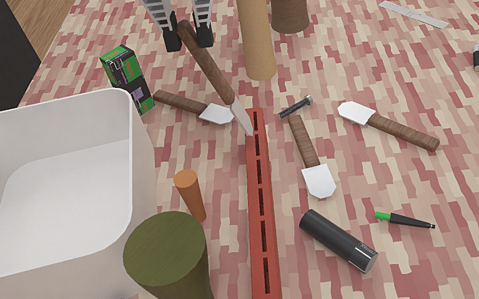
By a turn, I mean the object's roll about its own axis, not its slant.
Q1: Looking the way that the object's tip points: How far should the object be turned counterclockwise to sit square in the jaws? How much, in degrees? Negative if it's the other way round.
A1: 1
